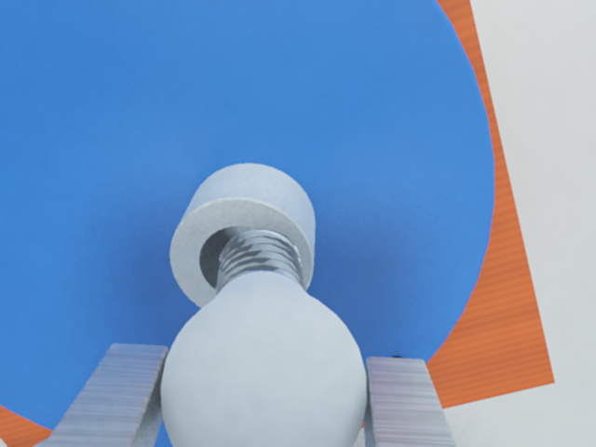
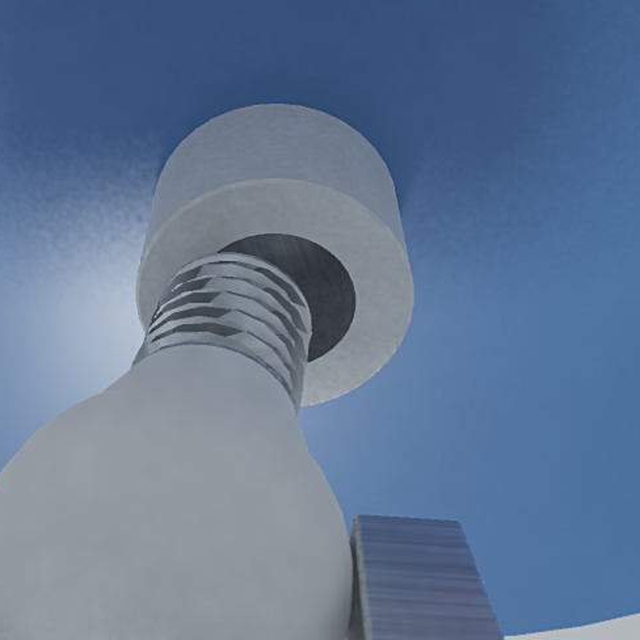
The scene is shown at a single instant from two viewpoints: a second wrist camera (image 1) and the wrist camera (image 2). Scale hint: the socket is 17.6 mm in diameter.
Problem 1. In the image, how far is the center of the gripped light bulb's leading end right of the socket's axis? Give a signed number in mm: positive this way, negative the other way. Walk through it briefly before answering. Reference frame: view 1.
Leading end at (259, 263), socket at (241, 263)
Gap along the axis ≈ 1.1 mm
Pushed straight in, it lands at (260, 260)
Its miss has a component of 17.7 px right
Scale that way ≈ 4.85 px/mm
Offset = 17.7 / 4.85 = 3.6 mm
Answer: +3.6
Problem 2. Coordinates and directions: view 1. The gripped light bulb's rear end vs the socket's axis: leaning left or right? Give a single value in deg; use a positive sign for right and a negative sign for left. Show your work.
Leading end at (259, 263)
30 mm back along its center line: (263, 361)
If it were straight, that would be at (239, 361)
The difference has a component of 23.5 px right
At about 6.42 px/mm, that's 23.5 / 6.42 = 3.7 mm
Its rear end leans asin(3.7 / 30) = 7° that way, so its leading end points left
Answer: +7
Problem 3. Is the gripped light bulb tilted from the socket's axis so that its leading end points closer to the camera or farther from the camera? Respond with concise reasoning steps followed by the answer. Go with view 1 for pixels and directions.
Leading end at (259, 263)
30 mm back along its center line: (263, 361)
If it were straight, that would be at (239, 361)
The difference has a component of 4.7 px closer to the camera
At about 4.99 px/mm, that's 4.7 / 4.99 = 0.9 mm
Its rear end leans asin(0.9 / 30) = 2° that way, so its leading end points farther from the camera
Answer: Farther
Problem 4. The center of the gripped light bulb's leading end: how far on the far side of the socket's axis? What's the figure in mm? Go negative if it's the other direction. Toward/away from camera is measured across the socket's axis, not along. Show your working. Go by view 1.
View 1: leading end at (259, 263), socket at (241, 263)
View 2: leading end at (236, 315), socket at (273, 303)
Let g be the gap along the axis, d the offset away from view 1's camera, and s the offset to the right in view 1
s ≈ 3.7 mm
In view 1 it looks -1.0 mm out along the axis: 0.53 g + 0.85 d - 0.03 s = -1.0
In view 2 it looks 1.3 mm out along the axis: 0.56 g - 0.8 d - 0.22 s = 1.3
Solving: g = 1.2 mm, d = -1.8 mm
Answer: -1.8
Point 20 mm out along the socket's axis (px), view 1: (225, 322)
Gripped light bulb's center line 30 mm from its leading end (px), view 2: (177, 519)
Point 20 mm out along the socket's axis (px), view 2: (272, 427)
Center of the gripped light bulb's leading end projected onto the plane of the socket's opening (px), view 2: (236, 309)
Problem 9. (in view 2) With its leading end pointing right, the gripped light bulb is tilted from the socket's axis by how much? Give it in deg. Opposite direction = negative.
+7
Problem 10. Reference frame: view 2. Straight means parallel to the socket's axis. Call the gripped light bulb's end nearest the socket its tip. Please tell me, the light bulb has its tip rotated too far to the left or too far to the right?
Too far to the right.
